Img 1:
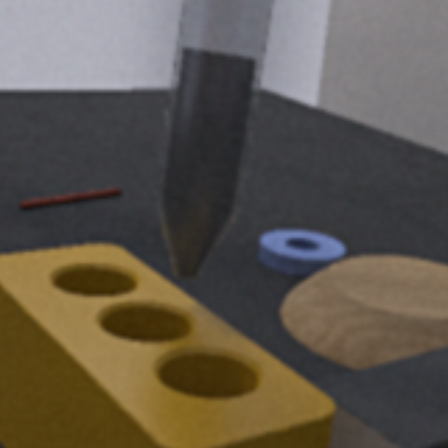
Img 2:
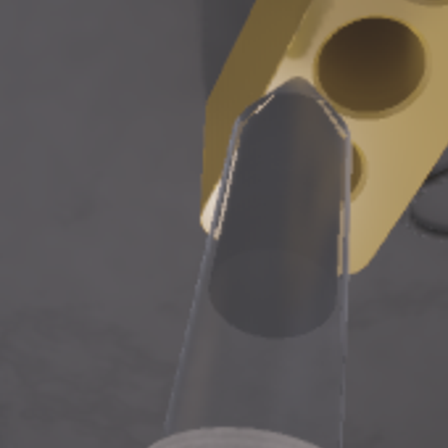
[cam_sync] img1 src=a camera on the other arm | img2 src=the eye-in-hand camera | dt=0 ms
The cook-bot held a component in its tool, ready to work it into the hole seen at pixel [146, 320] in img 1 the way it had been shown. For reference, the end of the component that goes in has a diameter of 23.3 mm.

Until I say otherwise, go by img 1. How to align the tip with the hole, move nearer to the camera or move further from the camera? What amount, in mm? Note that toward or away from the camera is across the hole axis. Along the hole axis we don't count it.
Nearer, 14.1 mm
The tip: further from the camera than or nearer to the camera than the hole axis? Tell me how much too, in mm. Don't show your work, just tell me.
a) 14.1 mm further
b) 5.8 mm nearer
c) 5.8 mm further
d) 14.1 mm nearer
a
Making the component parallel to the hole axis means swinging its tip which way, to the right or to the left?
Right
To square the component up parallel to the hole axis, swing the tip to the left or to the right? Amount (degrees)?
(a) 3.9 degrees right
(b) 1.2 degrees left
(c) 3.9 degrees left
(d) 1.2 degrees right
a
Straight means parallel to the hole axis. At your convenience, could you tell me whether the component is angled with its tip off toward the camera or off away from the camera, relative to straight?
Toward
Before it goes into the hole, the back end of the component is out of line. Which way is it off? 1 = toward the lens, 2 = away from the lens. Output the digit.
2
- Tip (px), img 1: [185, 278]
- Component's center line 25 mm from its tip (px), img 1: [199, 191]
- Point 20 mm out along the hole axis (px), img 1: [151, 250]
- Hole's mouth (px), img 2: [372, 69]
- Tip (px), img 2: [297, 88]
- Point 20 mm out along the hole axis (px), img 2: [386, 118]
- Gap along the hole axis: 7.4 mm
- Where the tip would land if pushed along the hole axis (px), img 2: [295, 70]
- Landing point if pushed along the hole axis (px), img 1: [183, 302]
